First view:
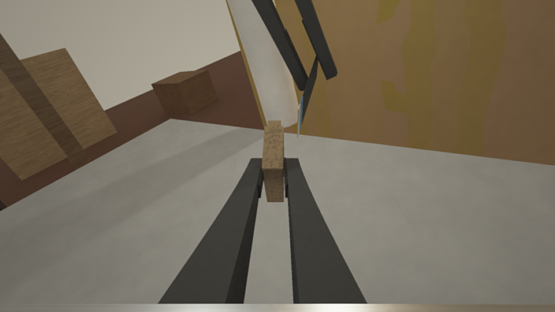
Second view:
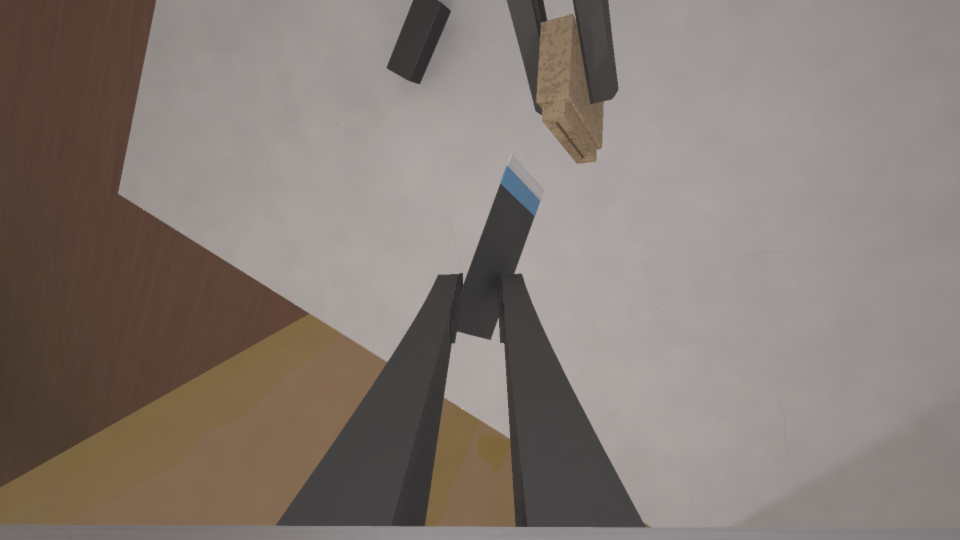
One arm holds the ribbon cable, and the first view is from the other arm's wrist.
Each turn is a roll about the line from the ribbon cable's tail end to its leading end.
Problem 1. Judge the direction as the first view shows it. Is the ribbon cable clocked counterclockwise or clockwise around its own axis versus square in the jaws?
Clockwise
